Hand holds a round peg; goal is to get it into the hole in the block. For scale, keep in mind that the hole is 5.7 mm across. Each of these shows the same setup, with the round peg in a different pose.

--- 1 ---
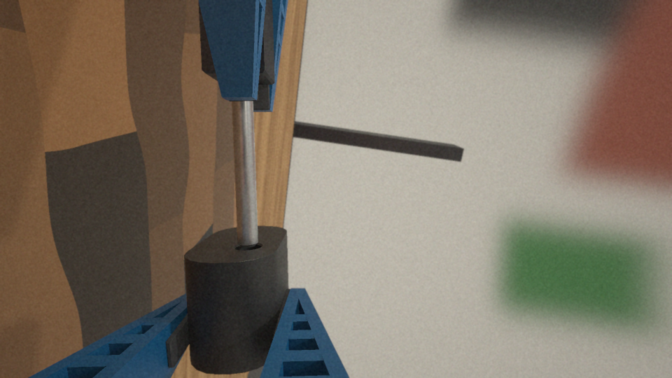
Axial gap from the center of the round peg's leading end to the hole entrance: 0.1 mm

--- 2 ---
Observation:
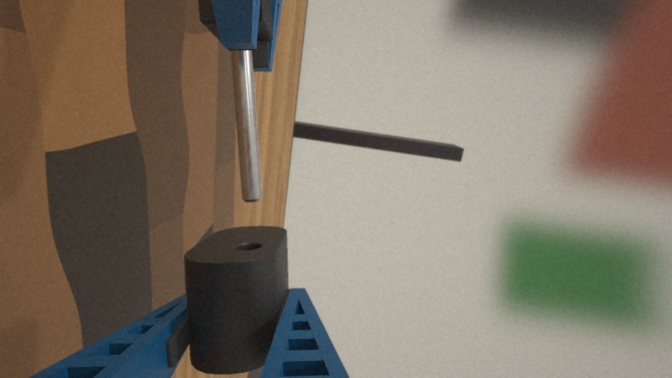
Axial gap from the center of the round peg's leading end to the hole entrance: 9.9 mm

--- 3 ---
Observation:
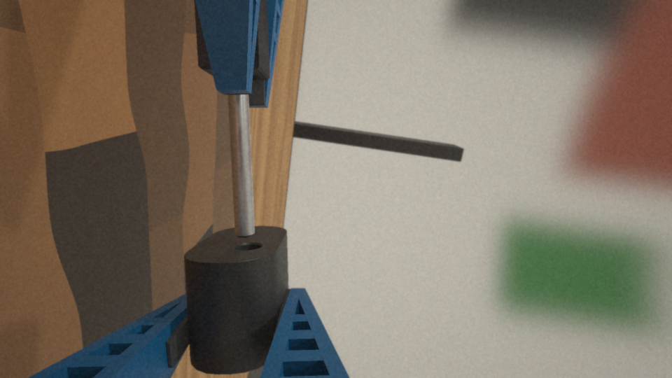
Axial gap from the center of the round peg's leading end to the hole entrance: 1.6 mm

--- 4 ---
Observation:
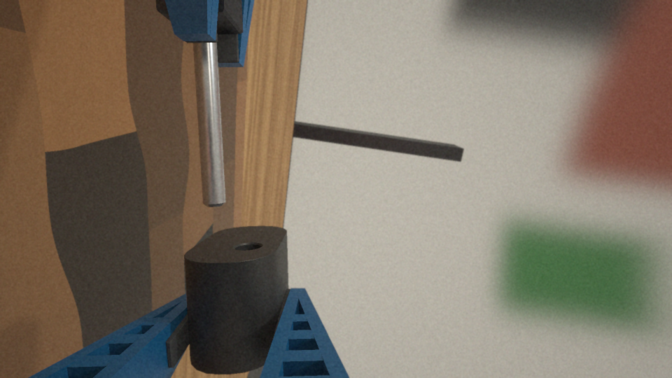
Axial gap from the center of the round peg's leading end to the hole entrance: 9.8 mm

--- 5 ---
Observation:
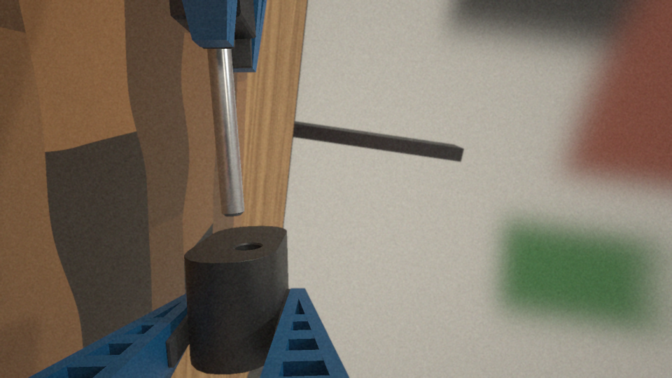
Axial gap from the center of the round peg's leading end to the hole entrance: 8.1 mm

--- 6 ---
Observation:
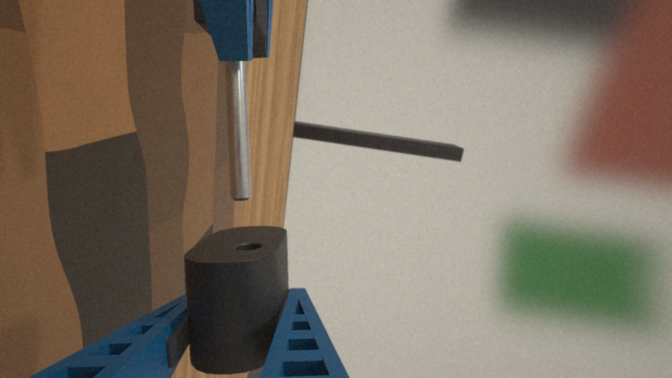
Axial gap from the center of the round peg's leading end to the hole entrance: 10.1 mm

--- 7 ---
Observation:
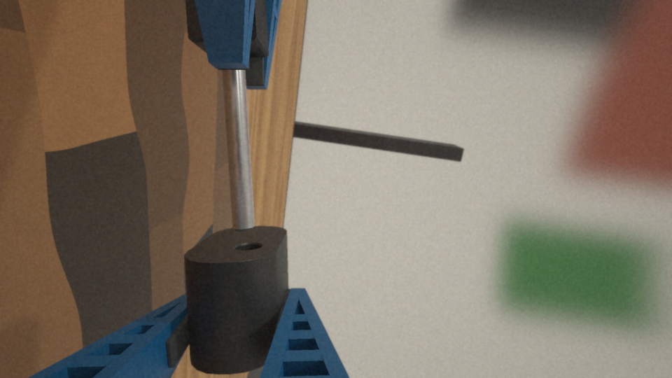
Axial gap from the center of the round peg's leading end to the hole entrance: 4.7 mm

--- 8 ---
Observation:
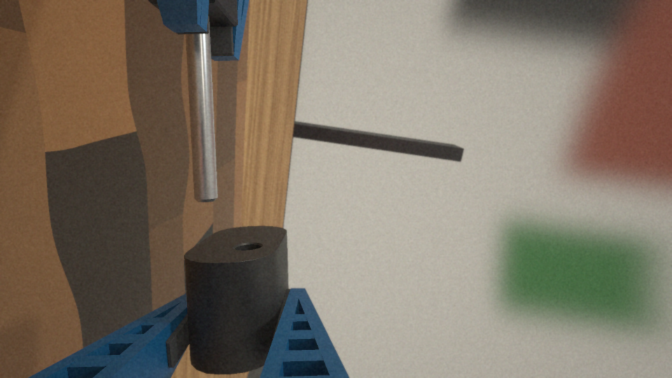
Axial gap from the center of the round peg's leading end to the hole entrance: 10.9 mm
